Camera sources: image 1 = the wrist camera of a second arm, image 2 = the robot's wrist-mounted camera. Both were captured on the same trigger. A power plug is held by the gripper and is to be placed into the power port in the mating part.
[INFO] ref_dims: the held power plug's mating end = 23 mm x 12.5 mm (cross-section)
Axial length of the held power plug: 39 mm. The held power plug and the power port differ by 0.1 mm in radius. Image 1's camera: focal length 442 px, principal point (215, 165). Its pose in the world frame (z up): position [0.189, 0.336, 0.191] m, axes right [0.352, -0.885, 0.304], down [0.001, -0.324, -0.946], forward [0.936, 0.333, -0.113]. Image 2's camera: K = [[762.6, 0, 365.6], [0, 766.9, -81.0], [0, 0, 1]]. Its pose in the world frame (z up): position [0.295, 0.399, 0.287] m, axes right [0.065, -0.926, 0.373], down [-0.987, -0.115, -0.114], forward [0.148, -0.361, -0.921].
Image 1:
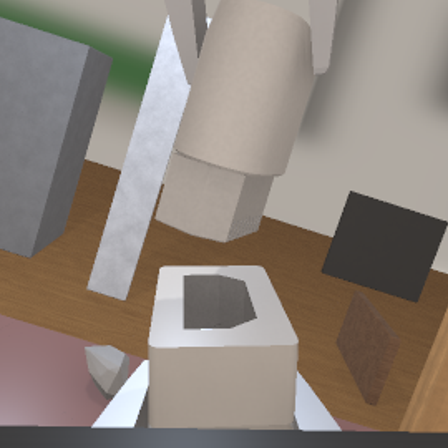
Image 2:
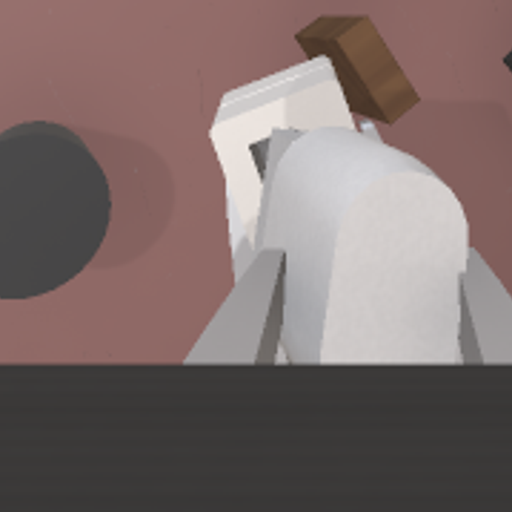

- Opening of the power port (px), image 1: (217, 298)
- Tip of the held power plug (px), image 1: (213, 225)
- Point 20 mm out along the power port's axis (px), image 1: (219, 194)
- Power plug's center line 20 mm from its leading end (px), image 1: (243, 124)
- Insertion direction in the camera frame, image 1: [-0.02, 0.99, 0.13]
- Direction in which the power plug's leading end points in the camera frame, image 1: [-0.28, 0.95, 0.12]
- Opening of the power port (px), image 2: (306, 194)
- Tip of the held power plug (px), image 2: (298, 208)
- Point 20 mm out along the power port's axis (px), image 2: (311, 241)
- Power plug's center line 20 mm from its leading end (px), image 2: (340, 247)
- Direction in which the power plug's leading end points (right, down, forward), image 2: [-0.35, 0.10, 0.93]
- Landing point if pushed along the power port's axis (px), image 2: (297, 180)
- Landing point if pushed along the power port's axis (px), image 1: (212, 291)
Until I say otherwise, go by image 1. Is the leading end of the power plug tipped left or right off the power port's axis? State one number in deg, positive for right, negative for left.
-15
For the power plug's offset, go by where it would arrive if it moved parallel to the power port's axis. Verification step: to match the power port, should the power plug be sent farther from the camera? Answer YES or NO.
NO
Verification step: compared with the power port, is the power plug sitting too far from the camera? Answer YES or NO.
YES
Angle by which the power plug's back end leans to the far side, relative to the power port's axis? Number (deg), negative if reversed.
1
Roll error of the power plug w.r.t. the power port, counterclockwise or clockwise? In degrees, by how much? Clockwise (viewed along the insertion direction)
30° clockwise
